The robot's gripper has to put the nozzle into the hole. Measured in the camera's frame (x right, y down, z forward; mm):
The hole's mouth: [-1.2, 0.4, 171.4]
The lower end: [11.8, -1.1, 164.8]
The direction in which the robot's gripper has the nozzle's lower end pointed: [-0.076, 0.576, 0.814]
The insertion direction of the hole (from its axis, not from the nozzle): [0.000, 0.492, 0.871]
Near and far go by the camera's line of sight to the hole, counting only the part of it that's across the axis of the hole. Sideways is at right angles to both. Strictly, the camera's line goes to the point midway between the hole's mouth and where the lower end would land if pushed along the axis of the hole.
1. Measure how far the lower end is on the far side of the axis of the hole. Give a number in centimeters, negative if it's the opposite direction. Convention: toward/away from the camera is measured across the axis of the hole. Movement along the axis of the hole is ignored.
-0.1
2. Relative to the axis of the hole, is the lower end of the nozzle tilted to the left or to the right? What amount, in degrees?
4.0° left
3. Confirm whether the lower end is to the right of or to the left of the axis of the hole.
right
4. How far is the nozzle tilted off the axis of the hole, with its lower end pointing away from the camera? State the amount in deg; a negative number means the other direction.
-6.1
